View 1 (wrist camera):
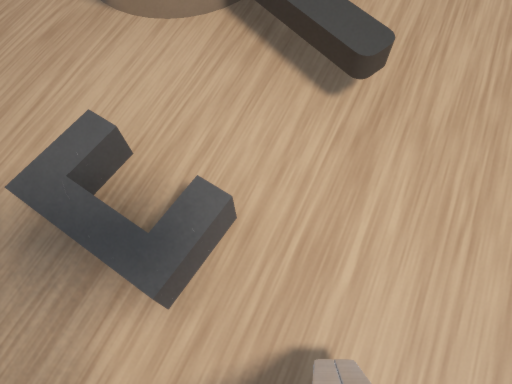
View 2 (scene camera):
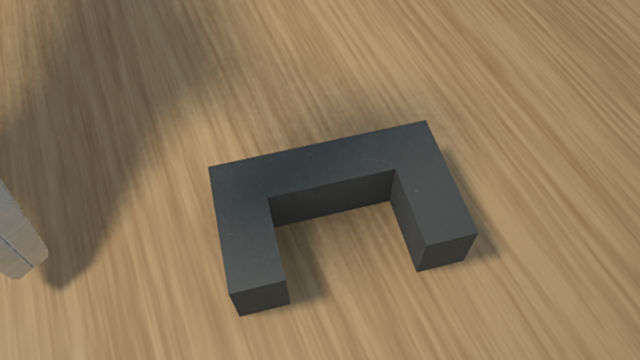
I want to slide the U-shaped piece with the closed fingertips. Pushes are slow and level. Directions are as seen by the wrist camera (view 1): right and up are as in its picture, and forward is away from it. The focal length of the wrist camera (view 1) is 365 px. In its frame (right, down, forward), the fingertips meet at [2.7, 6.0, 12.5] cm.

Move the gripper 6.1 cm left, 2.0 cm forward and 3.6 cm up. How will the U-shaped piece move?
It slides along with almost no turn.

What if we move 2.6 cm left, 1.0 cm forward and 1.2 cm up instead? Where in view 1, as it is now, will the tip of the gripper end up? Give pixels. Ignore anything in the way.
[256, 320]
